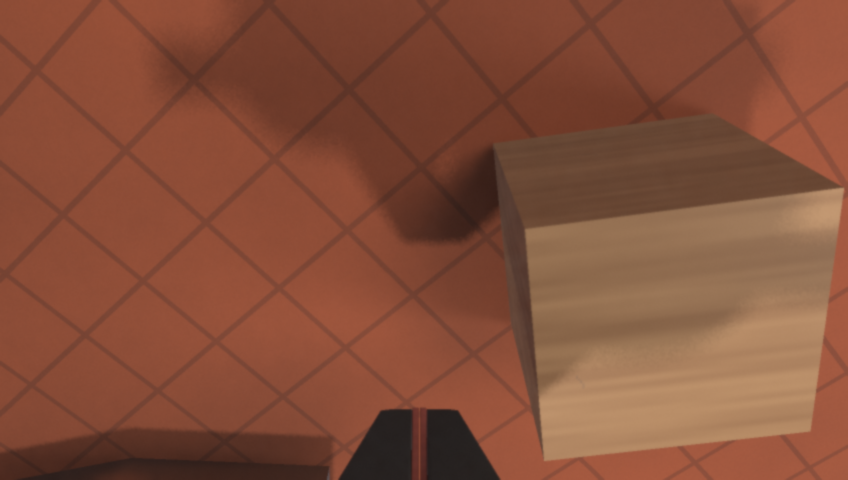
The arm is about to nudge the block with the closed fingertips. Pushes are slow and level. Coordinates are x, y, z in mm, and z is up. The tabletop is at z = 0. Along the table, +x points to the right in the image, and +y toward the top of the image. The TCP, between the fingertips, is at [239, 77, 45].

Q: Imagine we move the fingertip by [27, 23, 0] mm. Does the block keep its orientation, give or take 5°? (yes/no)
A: no

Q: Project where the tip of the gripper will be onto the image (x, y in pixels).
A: [567, 319]

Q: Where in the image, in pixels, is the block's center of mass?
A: [635, 272]
